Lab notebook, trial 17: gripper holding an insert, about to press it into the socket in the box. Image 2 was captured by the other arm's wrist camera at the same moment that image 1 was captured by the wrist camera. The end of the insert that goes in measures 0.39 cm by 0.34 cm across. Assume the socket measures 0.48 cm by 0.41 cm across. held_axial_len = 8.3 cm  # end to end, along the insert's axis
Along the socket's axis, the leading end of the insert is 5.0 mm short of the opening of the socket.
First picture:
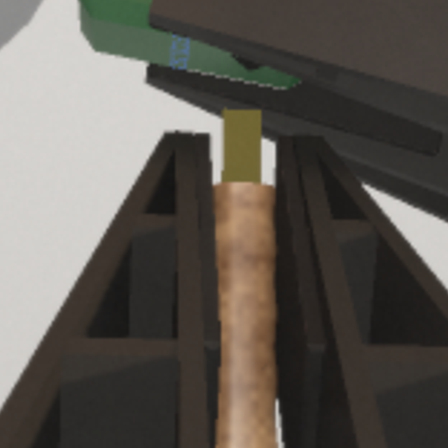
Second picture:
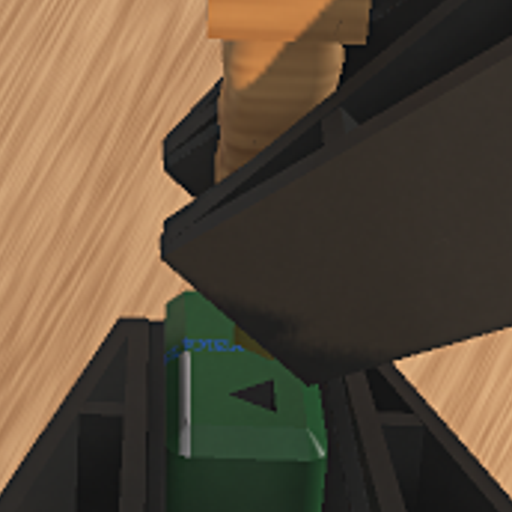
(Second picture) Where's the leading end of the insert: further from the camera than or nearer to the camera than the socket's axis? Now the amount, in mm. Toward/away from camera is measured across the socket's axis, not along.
0.1 mm further

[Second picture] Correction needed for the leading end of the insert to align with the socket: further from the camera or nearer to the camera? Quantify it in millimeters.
0.1 mm nearer

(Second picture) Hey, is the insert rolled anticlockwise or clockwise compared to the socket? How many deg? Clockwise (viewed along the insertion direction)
1° clockwise

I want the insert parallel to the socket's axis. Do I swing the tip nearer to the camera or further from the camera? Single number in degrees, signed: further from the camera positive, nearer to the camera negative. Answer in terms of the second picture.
-10

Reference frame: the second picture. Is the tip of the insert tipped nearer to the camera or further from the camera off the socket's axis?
Further

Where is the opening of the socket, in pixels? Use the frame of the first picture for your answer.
(250, 63)

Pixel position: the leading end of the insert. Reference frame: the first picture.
(241, 112)

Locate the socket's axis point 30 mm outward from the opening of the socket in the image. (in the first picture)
(194, 380)

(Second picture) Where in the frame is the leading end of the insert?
(259, 345)

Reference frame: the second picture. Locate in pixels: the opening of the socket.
(259, 395)

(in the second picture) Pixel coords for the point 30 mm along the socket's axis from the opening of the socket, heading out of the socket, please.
(283, 79)

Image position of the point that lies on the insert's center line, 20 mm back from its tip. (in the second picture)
(273, 157)

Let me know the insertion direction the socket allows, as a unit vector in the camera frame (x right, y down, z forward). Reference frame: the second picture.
[-0.04, 0.93, 0.35]

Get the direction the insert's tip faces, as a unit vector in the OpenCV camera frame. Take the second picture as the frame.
[-0.03, 0.86, 0.51]

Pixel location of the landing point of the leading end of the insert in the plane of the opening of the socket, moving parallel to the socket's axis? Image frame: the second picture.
(255, 394)

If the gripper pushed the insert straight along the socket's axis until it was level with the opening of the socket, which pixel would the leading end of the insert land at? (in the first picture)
(249, 63)
